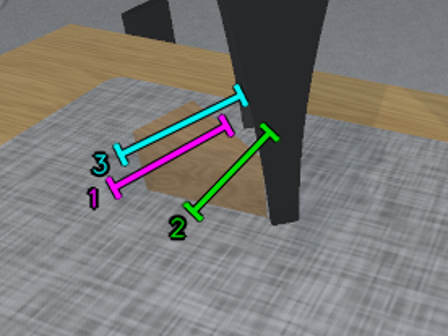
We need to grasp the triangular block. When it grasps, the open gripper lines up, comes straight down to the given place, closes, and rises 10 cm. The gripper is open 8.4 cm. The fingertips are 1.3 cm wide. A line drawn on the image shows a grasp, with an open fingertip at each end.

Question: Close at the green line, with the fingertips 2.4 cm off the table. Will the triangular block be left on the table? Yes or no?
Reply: No
